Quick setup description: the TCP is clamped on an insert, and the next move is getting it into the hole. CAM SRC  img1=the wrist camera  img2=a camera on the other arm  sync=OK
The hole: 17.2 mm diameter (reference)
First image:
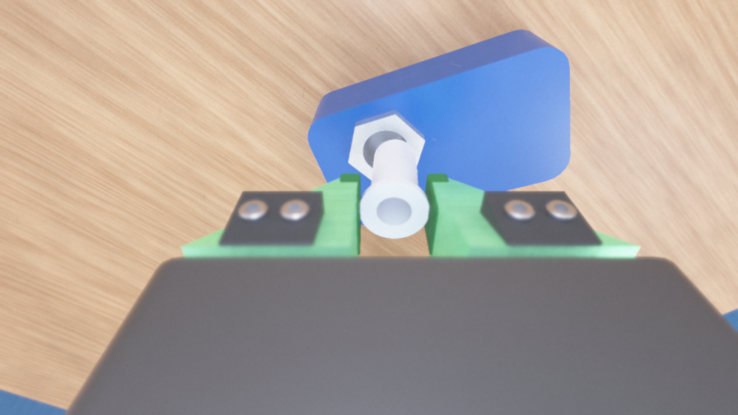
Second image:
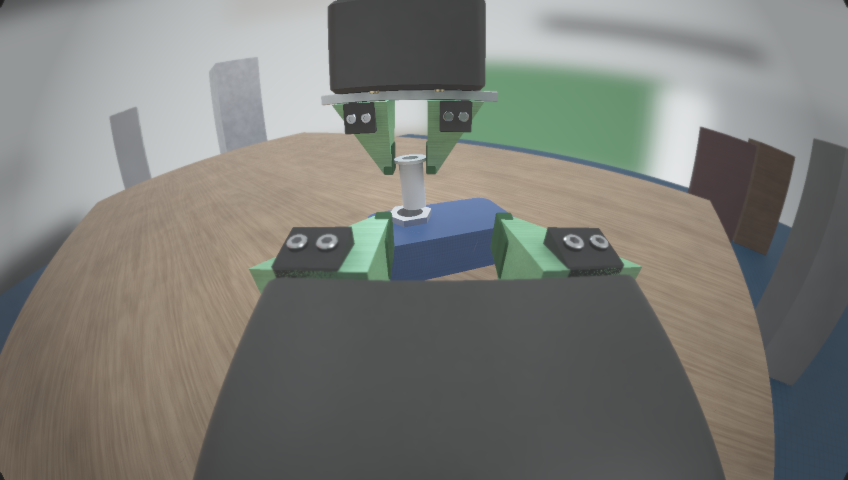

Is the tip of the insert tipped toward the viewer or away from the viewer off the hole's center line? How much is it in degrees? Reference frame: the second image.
1 degree toward

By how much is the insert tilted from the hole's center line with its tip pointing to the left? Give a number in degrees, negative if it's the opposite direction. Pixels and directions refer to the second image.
-2
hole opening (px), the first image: x=385, y=151
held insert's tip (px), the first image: x=394, y=158
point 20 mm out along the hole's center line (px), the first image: x=386, y=181
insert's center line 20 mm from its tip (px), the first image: x=394, y=189
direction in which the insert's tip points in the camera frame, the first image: [0.07, -0.59, 0.80]
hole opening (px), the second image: x=409, y=211
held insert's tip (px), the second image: x=414, y=205
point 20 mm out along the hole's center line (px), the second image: x=408, y=182
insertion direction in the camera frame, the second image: [0.03, 0.88, 0.47]
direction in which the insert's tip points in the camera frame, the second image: [0.07, 0.88, 0.46]
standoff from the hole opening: 4.3 mm
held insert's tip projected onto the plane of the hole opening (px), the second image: x=414, y=211
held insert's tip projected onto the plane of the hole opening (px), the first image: x=394, y=152

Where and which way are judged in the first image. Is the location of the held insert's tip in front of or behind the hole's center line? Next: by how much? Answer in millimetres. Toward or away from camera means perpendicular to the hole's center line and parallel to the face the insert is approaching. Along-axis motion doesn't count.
0.6 mm behind
